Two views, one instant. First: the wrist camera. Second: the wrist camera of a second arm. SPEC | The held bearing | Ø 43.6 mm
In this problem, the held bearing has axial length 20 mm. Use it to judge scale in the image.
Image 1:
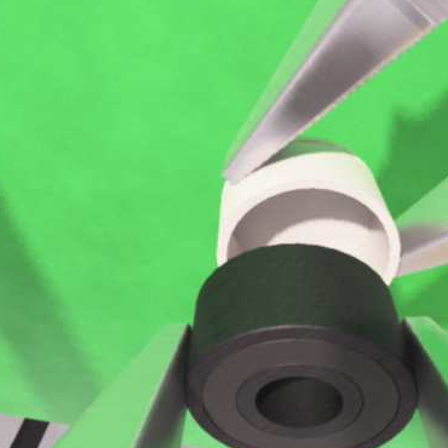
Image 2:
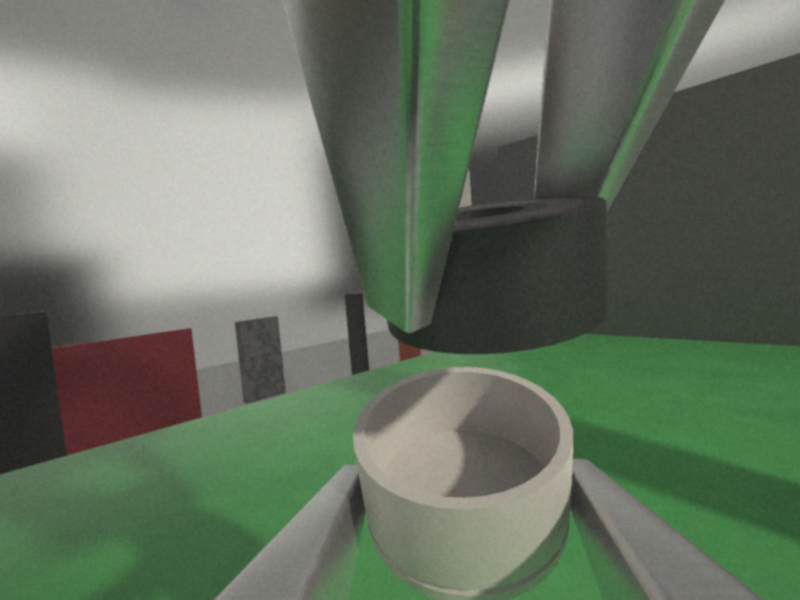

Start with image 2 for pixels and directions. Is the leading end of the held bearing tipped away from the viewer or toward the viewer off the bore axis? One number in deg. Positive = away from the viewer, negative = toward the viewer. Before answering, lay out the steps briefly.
Leading end at [491, 310]
20 mm back along its center line: [482, 213]
If it were straight, that would be at [488, 214]
The difference has a component of 1.7 px away from the viewer
At about 1.0 px/mm, that's 1.7 / 1.0 = 1.7 mm
Its tail end leans asin(1.7 / 20) = 5° that way, so its leading end points toward the viewer
Final answer: -5

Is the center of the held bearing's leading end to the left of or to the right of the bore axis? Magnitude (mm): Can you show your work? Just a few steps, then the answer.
Leading end at [491, 310], bore at [458, 421]
Gap along the axis ≈ 27.6 mm
Pushed straight in, it lands at [495, 420]
Its miss has a component of 36.6 px to the right
Scale that way ≈ 4.38 px/mm
Offset = 36.6 / 4.38 = 8.4 mm
Final answer: right, 8.4 mm

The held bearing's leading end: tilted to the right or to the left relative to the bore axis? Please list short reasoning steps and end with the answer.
Leading end at [491, 310]
20 mm back along its center line: [482, 213]
If it were straight, that would be at [488, 214]
The difference has a component of 5.5 px to the left
At about 5.3 px/mm, that's 5.5 / 5.3 = 1.0 mm
Its tail end leans asin(1.0 / 20) = 3° that way, so its leading end points to the right
Final answer: right

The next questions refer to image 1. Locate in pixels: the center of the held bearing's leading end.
[293, 316]

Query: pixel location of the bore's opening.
[307, 257]

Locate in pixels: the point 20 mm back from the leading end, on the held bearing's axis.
[298, 402]

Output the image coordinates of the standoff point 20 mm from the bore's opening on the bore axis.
[316, 310]

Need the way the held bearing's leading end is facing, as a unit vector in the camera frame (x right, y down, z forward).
[0.07, -0.53, 0.85]

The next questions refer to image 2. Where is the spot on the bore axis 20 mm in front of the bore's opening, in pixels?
[453, 345]

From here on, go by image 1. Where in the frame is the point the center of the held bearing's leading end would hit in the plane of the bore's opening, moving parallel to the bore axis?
[284, 241]
